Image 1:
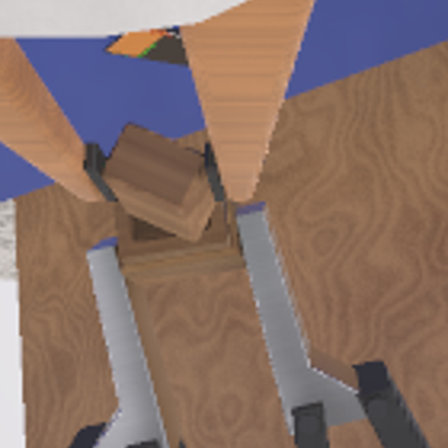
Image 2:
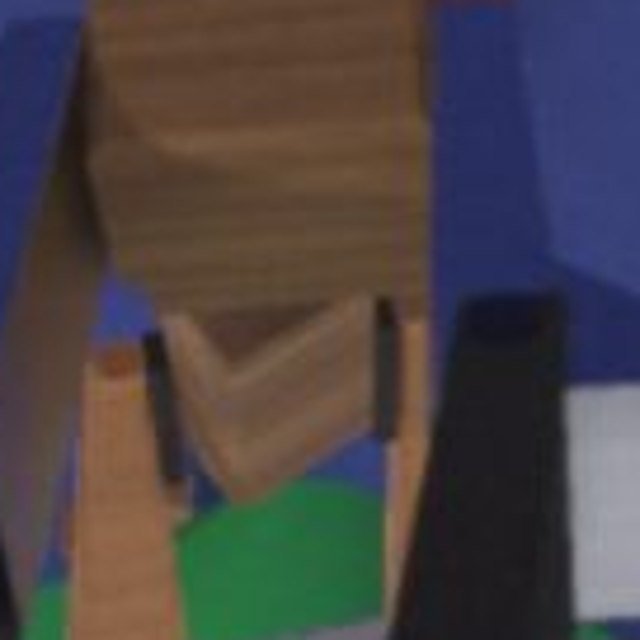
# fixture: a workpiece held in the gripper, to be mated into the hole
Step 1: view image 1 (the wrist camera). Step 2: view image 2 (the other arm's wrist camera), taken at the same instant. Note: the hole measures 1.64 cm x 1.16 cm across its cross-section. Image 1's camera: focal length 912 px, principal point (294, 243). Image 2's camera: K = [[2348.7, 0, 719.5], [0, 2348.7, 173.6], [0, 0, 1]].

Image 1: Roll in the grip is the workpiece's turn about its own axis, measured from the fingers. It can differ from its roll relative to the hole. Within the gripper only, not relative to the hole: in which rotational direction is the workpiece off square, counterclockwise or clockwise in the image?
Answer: Clockwise
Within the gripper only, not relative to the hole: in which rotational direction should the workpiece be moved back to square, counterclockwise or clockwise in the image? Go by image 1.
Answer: Counterclockwise
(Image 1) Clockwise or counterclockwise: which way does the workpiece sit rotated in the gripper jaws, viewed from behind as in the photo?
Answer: Clockwise
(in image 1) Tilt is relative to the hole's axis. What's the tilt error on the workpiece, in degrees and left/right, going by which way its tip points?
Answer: 3.2° left
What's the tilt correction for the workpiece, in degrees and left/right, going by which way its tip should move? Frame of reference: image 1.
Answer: 3.2° right
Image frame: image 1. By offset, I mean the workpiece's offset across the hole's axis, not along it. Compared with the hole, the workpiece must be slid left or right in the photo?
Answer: Left
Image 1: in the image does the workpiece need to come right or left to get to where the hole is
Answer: left
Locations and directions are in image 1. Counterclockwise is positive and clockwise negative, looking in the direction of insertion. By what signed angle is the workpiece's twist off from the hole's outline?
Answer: -33.2°
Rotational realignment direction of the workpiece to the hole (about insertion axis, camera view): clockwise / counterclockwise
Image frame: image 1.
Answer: counterclockwise
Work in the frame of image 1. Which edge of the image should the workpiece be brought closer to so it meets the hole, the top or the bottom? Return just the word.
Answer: top
